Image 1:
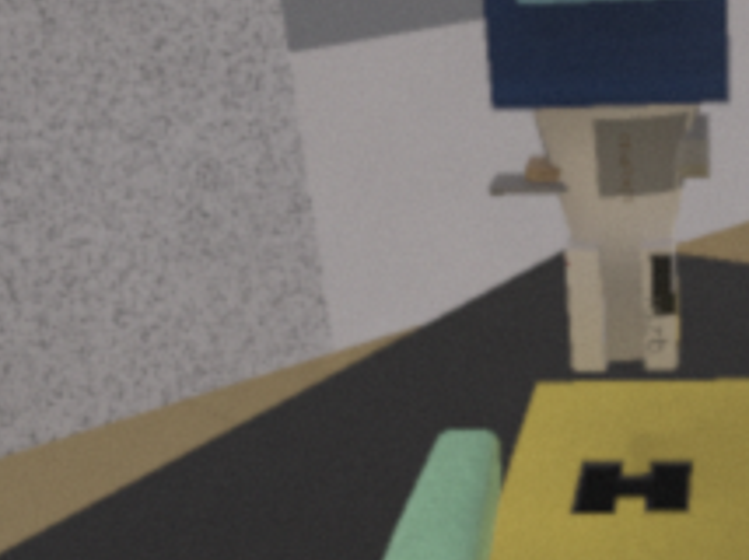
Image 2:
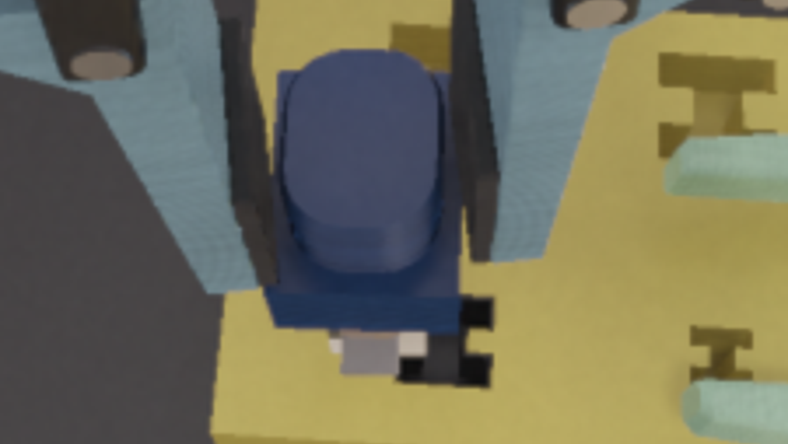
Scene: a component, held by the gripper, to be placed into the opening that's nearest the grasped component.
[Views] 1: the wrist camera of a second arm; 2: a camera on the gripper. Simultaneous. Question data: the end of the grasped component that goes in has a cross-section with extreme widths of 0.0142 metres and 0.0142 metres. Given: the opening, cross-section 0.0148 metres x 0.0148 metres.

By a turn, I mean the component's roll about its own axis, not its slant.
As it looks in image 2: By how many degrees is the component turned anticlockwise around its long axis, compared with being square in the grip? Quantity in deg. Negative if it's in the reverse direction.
-8

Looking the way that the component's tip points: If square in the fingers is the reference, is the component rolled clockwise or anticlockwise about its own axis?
Clockwise
